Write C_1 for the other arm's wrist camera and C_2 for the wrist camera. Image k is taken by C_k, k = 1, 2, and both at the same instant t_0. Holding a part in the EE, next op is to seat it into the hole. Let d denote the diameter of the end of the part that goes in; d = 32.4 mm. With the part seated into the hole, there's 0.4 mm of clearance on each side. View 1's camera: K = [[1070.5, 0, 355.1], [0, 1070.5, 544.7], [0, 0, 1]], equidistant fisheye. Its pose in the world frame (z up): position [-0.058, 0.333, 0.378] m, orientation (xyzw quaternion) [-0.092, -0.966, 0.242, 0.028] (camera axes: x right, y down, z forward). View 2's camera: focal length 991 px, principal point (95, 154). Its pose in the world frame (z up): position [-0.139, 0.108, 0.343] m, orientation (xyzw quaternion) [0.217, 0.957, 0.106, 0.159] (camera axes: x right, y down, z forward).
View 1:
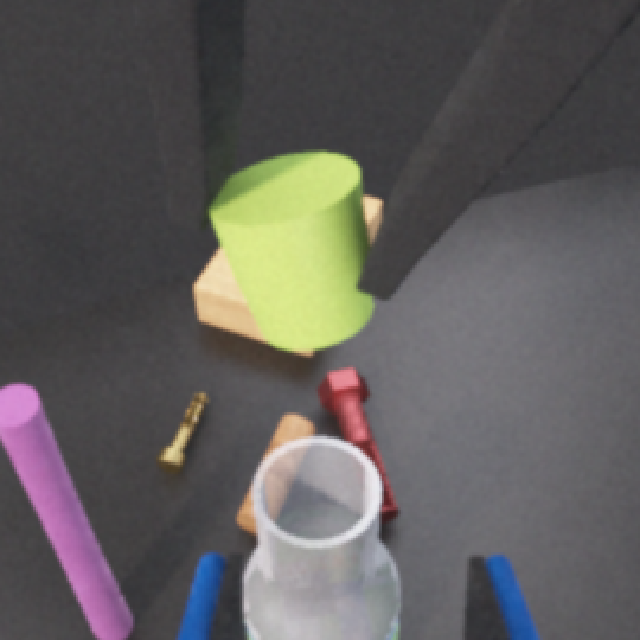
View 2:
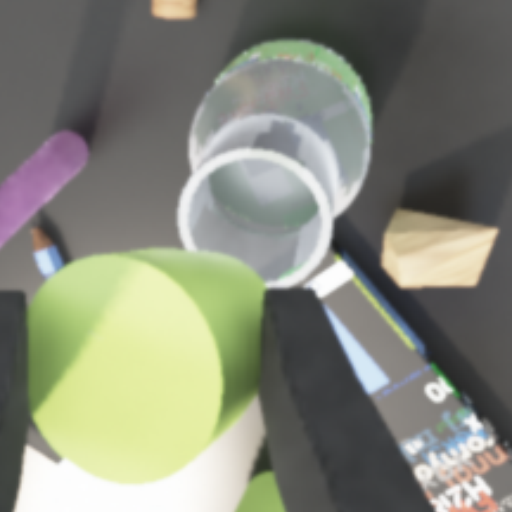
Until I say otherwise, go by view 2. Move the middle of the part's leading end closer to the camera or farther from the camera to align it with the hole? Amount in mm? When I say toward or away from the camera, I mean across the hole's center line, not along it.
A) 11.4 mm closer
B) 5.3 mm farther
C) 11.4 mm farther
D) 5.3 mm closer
B
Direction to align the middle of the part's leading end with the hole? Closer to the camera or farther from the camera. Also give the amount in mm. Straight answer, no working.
farther, 5.3 mm
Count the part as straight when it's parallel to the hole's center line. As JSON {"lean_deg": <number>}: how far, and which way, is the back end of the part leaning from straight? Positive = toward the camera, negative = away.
{"lean_deg": 8}
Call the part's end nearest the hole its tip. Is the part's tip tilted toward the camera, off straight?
No.
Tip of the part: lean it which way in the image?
Left
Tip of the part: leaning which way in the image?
Right
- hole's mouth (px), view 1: (316, 490)
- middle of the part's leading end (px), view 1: (316, 316)
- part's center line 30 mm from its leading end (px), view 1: (288, 207)
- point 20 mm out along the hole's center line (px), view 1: (314, 453)
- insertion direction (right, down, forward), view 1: [-0.01, 0.47, 0.88]
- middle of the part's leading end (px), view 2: (210, 327)
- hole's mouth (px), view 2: (253, 221)
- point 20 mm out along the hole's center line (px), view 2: (243, 251)
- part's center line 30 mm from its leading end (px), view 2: (130, 363)
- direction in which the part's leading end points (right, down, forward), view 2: [0.50, -0.03, 0.86]
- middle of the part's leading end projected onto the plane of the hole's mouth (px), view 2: (254, 201)
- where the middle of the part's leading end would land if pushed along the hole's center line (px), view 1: (322, 475)
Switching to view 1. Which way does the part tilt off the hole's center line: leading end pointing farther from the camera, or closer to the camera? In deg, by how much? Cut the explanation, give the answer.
closer, 17 degrees
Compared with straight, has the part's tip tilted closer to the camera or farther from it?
Closer to the camera.
